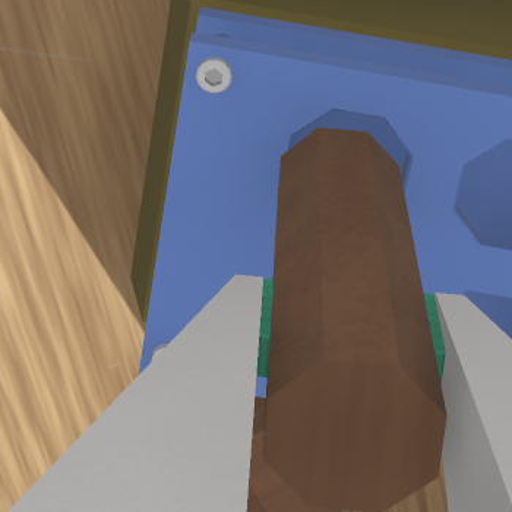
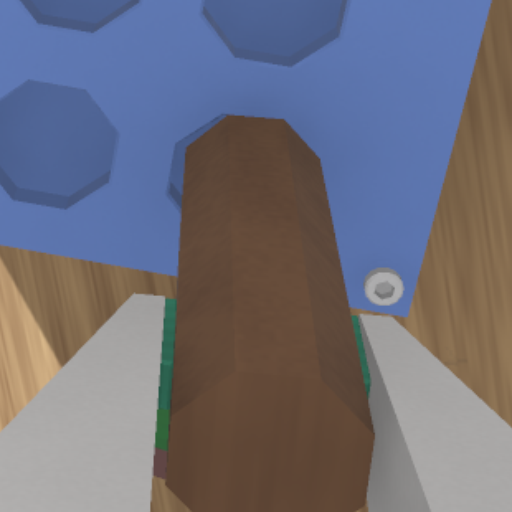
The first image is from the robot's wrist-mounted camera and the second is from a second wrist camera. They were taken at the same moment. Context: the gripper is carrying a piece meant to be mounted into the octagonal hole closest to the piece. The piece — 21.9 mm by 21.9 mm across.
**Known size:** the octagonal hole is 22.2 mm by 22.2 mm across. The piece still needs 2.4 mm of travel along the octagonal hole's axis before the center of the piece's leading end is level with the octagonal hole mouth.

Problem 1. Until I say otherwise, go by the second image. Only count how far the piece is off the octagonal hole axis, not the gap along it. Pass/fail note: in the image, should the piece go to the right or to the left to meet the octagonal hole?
To the left
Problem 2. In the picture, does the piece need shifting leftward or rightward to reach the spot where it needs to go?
It needs shifting leftward.
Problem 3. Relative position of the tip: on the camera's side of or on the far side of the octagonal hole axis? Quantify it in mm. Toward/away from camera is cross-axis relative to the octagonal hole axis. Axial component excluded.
2 mm to the camera's side
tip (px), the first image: (337, 183)
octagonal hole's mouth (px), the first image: (347, 168)
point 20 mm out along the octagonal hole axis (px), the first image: (351, 220)
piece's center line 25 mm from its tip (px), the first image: (341, 253)
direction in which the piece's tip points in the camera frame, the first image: [0.08, -0.29, 0.95]
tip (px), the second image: (250, 178)
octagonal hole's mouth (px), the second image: (238, 181)
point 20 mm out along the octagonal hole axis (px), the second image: (241, 240)
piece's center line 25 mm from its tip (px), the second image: (255, 255)
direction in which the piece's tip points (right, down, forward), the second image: [0.08, -0.29, 0.95]
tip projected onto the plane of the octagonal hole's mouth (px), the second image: (249, 171)
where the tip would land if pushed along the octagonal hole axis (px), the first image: (337, 177)
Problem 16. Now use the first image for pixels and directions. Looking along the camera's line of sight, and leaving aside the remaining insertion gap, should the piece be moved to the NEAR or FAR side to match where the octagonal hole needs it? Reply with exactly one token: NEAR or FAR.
NEAR
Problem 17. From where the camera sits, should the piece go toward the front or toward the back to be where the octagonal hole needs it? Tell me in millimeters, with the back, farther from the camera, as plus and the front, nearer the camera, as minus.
-2 mm
